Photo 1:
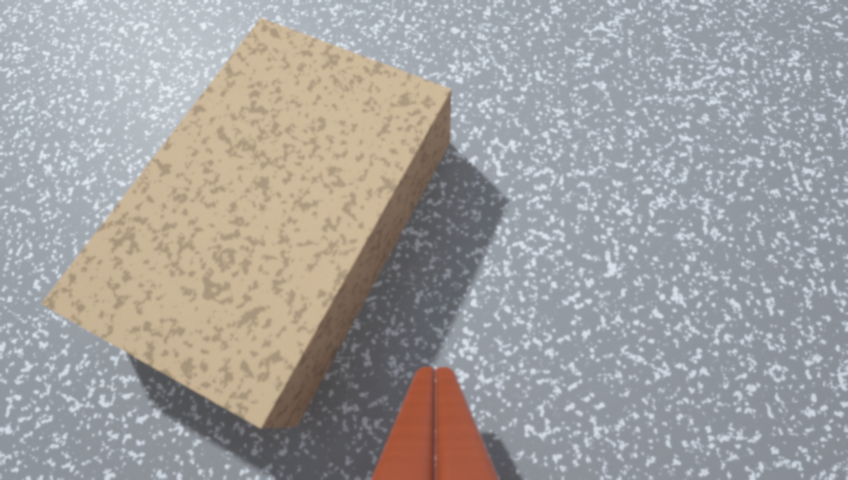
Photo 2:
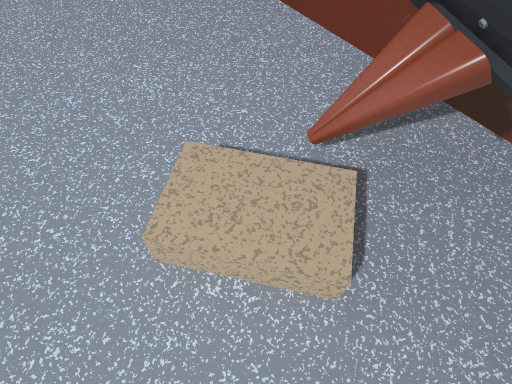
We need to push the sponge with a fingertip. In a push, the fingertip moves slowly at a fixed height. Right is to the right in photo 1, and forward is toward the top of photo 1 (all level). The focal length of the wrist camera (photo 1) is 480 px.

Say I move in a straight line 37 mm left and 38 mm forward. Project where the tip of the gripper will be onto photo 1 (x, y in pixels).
(306, 241)

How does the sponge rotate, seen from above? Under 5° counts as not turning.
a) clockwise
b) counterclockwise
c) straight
c
